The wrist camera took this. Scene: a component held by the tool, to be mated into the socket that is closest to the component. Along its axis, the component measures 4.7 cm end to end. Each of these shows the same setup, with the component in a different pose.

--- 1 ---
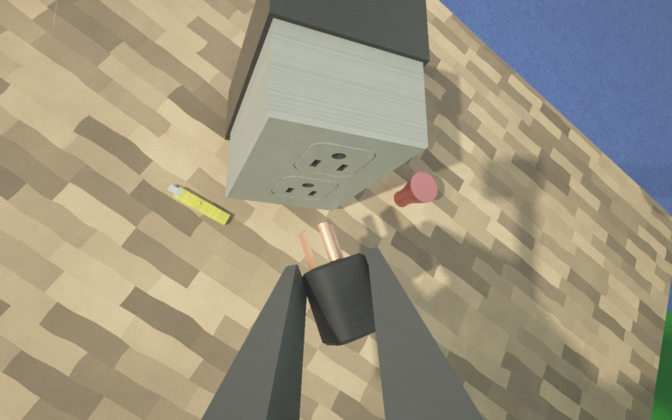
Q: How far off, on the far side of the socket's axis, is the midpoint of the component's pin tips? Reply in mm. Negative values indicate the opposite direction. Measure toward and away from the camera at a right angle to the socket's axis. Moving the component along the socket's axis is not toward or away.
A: +7
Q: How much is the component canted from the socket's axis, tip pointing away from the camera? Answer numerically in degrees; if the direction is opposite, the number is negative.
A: -5
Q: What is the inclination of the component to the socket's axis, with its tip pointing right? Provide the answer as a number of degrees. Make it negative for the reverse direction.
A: -20
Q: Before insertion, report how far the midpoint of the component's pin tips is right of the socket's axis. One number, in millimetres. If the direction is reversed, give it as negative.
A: -6
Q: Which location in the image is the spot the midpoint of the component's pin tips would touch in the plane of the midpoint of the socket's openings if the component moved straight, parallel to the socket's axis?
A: (319, 167)

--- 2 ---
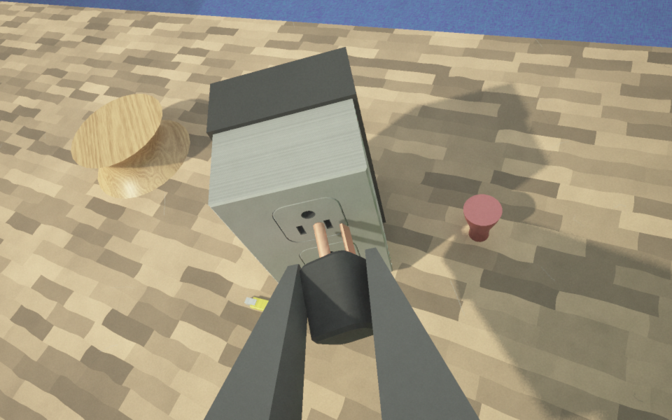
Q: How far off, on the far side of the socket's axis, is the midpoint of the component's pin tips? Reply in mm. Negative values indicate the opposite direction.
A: 0
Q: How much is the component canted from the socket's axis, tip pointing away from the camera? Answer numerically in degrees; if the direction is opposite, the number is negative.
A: -6
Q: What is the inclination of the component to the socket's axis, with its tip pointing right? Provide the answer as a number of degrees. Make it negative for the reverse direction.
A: -5
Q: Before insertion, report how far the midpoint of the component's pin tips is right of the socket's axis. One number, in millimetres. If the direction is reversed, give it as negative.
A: +6
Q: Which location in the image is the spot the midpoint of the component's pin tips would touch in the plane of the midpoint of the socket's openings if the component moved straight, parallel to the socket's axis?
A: (325, 220)

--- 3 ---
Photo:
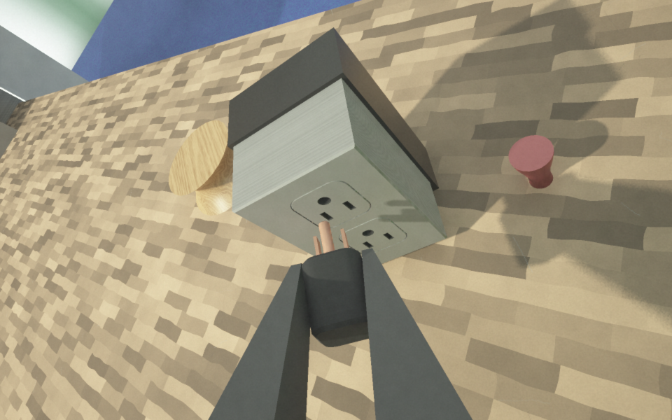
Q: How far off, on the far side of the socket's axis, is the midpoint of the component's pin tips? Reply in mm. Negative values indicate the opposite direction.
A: +1
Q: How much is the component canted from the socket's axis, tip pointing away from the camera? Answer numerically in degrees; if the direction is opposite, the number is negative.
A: 0
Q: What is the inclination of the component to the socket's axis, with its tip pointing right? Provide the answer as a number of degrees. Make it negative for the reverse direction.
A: -3
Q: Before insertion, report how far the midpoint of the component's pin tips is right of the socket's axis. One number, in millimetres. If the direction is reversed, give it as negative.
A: -3
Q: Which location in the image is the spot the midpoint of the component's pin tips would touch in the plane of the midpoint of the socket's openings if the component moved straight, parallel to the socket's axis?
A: (324, 209)

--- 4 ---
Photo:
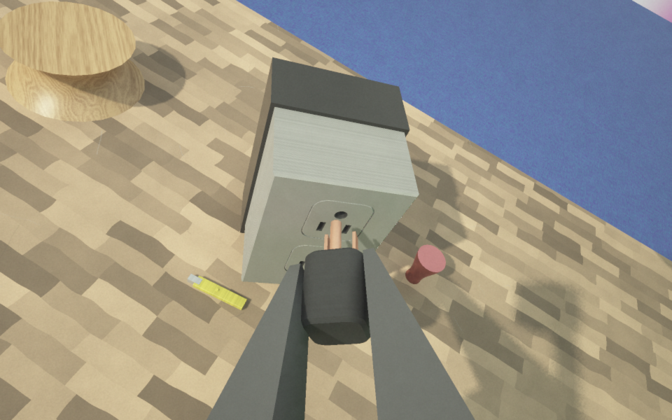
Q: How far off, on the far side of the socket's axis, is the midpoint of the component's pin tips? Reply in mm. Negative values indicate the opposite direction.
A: -6
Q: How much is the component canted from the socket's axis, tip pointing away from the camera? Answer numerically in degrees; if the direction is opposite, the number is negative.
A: +3
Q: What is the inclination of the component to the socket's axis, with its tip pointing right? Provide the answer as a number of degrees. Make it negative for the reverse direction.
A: +5
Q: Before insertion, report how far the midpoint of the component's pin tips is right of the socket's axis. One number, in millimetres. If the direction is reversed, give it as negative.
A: +1
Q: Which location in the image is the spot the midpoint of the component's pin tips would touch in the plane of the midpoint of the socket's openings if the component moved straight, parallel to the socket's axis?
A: (337, 214)
